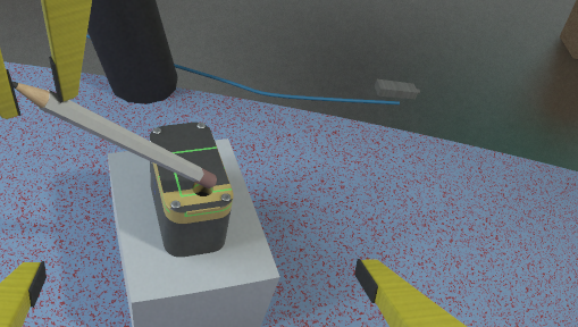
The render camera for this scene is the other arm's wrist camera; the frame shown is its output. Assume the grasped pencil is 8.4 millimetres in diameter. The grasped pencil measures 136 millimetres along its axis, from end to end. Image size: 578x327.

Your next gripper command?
Tilt the grasped pencil's rear end 35 degrees to the right and 27 degrees further from the camera, pivoting on its bottom. Move the grasped pencil 4.2 mm to the left and 3.3 mm further from the camera. Then guide it straight in.
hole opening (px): [202, 188]
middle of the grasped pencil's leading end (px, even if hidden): [211, 181]
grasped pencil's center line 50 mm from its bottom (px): [154, 153]
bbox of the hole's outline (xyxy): [192, 180, 213, 196]
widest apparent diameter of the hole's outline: 21 px
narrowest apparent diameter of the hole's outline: 16 px
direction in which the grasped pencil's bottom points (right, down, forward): [0.60, 0.29, 0.75]
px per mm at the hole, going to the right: 1.8
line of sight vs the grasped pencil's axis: 37 degrees
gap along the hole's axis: 10.3 mm
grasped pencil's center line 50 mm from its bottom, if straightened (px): [219, 112]
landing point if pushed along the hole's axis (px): [209, 193]
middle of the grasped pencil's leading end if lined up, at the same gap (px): [204, 176]
